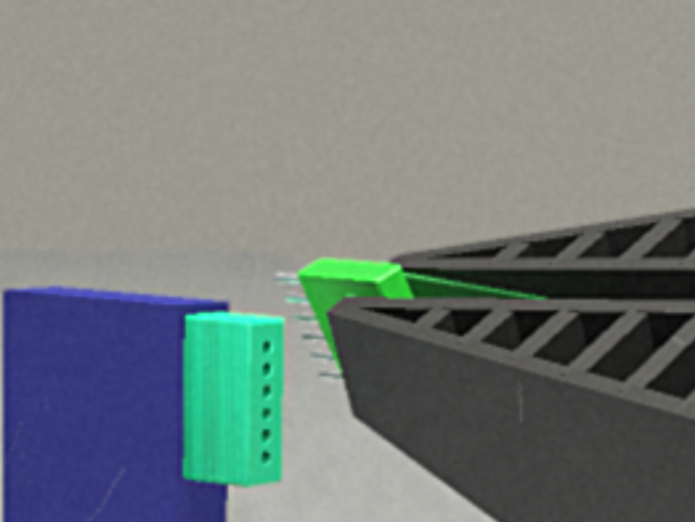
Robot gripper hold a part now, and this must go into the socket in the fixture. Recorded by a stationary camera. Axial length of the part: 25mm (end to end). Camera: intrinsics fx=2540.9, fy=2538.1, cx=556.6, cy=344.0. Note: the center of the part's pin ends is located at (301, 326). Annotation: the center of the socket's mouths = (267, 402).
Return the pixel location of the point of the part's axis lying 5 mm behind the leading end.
(323, 328)

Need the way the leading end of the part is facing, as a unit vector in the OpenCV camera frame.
[-0.58, -0.06, 0.81]

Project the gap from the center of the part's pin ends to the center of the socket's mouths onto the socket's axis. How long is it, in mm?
1.4 mm

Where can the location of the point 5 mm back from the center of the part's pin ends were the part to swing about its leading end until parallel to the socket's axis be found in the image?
(334, 329)

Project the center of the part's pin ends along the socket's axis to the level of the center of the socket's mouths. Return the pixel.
(291, 325)

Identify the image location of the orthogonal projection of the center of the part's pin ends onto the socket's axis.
(276, 403)

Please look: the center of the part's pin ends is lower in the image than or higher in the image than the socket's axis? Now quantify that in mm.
higher, 9.2 mm

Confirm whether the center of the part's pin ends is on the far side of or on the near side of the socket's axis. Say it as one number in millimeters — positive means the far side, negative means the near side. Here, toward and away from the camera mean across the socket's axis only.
2.8

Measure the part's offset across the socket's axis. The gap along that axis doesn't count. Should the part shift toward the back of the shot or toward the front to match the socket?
Toward the front

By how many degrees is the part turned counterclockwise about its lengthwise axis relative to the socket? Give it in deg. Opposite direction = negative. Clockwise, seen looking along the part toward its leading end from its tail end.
27

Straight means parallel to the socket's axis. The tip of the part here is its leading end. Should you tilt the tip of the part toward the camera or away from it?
toward
